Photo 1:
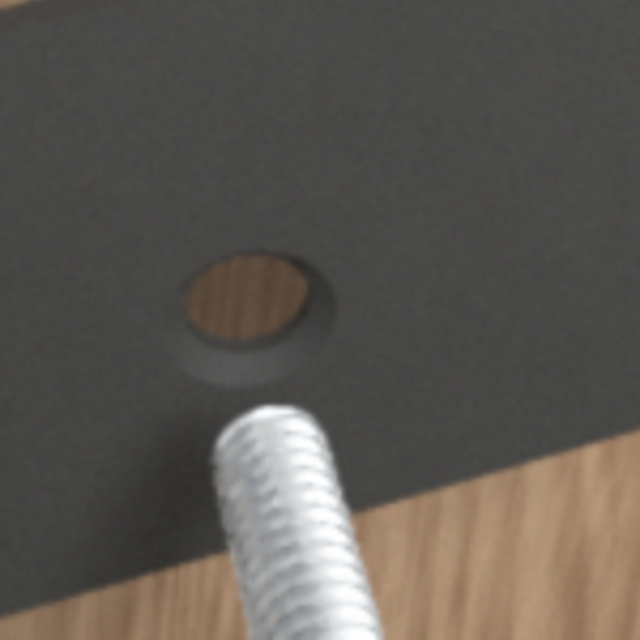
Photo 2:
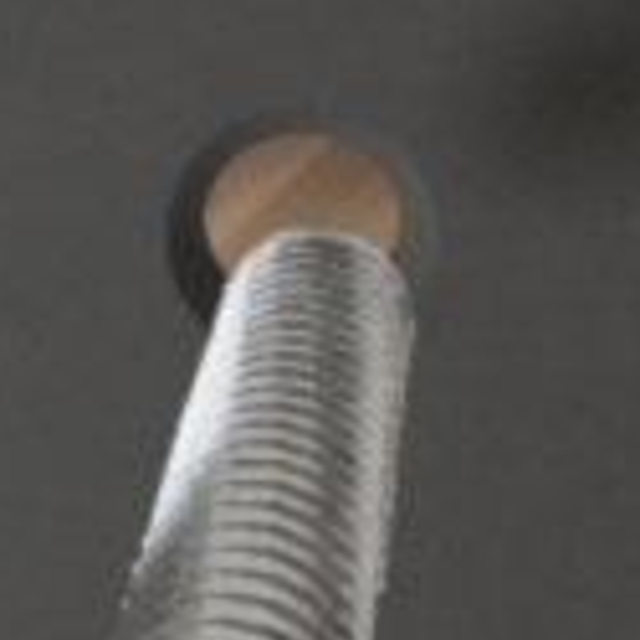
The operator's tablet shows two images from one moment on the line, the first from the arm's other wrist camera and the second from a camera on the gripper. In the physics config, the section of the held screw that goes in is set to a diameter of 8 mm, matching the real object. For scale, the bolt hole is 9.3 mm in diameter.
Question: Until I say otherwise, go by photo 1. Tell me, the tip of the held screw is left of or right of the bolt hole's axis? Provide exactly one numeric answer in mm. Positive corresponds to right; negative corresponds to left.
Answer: -0.3
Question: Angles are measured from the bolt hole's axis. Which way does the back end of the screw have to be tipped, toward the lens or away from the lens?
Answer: Away from the lens
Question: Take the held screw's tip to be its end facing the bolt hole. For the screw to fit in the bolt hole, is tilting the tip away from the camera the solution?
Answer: No
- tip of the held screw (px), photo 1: (267, 449)
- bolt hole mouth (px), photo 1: (249, 319)
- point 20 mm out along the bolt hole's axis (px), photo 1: (288, 547)
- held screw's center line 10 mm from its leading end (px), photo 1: (297, 565)
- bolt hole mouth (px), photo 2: (301, 238)
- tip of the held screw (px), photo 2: (319, 311)
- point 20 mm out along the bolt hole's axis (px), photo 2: (299, 410)
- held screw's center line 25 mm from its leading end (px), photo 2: (258, 586)
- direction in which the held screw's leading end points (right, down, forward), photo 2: [0.17, -0.26, 0.95]
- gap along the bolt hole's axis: 11.0 mm
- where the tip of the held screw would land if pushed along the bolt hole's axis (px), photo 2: (318, 225)
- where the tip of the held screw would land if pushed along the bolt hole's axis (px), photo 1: (247, 330)
